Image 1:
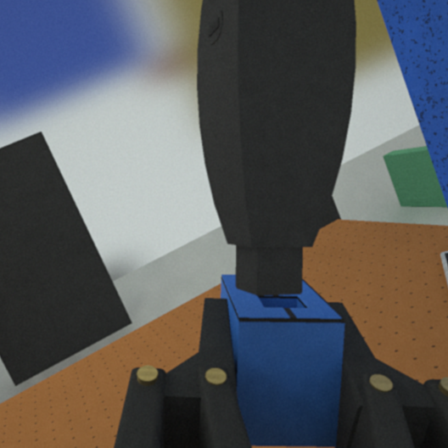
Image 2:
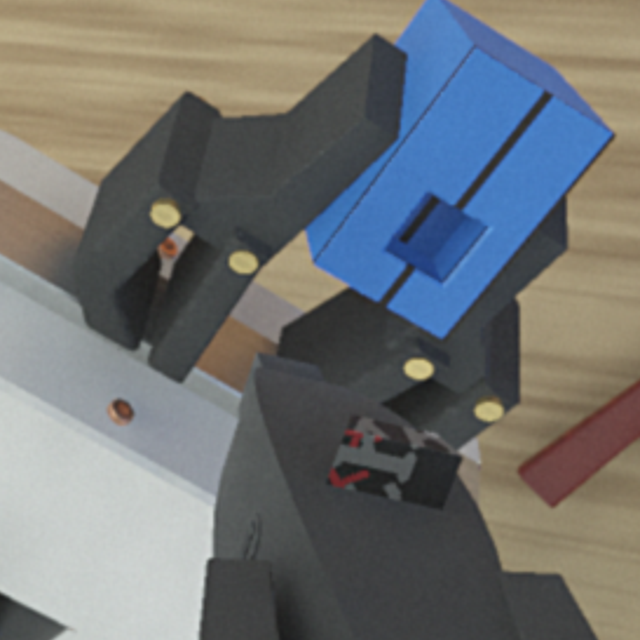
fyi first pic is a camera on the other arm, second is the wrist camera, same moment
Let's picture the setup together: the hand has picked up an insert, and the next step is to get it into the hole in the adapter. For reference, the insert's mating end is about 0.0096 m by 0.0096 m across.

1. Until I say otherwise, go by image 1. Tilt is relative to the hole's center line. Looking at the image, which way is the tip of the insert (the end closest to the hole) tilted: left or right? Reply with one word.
right
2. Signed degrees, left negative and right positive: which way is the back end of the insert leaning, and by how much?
-2°
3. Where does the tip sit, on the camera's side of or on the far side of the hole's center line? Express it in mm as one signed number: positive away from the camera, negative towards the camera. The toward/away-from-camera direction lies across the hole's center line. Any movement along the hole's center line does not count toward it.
-30.0
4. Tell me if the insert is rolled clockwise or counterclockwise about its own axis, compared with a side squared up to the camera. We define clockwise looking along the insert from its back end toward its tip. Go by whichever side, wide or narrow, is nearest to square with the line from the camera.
counterclockwise
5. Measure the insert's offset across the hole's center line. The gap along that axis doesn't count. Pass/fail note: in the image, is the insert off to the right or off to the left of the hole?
Off to the left
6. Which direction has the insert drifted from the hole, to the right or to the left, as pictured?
It has drifted to the left.
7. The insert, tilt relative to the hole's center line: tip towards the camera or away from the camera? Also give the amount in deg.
towards, 8°
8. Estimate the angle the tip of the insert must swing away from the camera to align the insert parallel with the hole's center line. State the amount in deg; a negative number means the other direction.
+8
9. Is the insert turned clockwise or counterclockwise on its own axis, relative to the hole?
counterclockwise
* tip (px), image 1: x=267, y=291
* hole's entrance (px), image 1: x=282, y=300
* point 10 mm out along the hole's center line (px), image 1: x=283, y=263
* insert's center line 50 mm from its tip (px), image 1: x=270, y=39
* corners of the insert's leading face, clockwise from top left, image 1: x=236, y=288, x=277, y=287, x=300, y=294, x=257, y=295
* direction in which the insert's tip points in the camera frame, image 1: [-0.01, 1.00, -0.01]
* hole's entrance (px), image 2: x=436, y=239
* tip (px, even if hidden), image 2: x=277, y=386
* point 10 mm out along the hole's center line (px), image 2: x=449, y=268
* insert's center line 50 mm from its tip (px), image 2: x=347, y=562
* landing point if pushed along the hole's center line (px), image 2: x=271, y=351
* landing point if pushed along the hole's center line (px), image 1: x=265, y=343
